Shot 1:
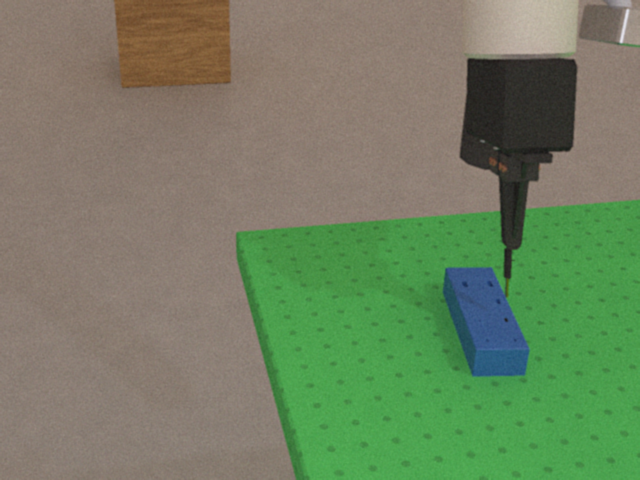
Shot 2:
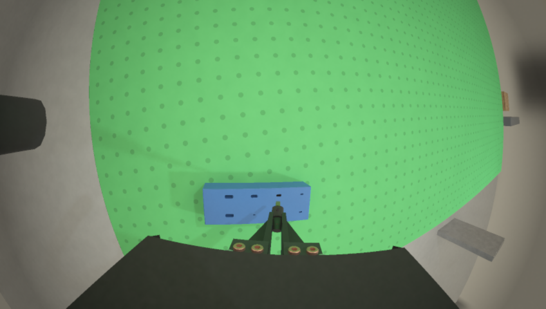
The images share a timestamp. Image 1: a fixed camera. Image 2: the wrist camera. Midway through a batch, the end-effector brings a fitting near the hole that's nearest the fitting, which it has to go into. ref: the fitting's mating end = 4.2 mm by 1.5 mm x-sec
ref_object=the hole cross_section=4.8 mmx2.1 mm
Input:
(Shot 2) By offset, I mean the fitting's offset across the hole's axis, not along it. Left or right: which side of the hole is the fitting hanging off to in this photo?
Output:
left

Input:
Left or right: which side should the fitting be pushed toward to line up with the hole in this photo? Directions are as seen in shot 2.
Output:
right

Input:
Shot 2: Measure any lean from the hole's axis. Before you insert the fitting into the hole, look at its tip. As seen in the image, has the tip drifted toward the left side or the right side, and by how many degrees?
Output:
The right side, 15 degrees

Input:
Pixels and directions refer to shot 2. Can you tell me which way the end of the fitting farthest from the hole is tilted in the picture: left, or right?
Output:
Left

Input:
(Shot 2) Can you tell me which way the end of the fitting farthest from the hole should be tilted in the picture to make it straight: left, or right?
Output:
Right
